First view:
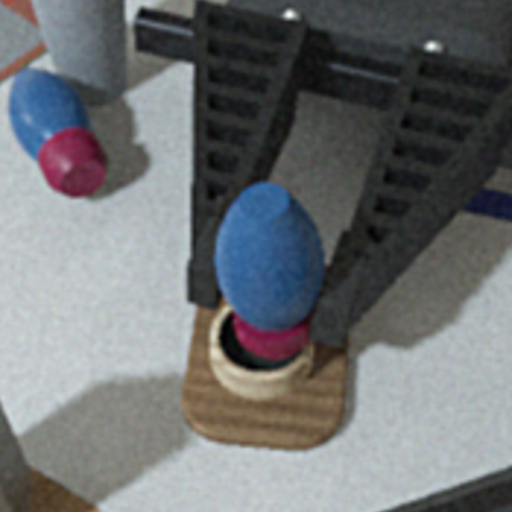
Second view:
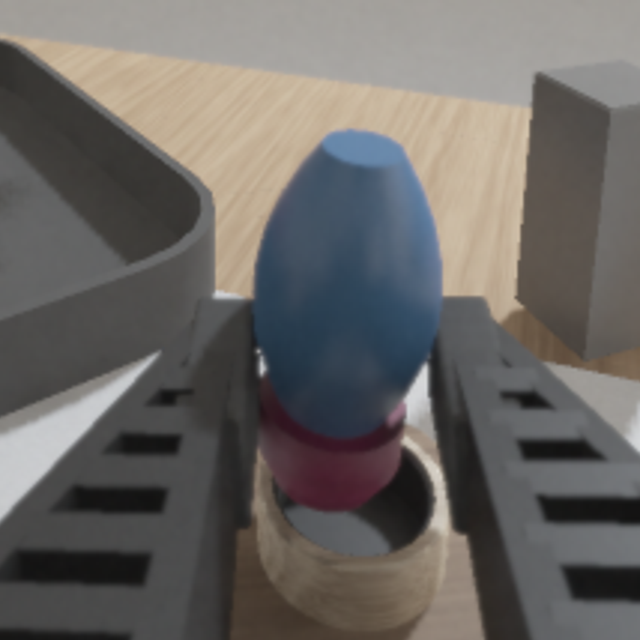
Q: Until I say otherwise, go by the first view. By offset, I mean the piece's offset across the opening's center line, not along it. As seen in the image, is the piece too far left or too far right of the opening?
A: Too far right
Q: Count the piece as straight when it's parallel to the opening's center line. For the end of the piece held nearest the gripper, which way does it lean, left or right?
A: left
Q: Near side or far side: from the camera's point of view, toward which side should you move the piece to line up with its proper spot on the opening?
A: Far side
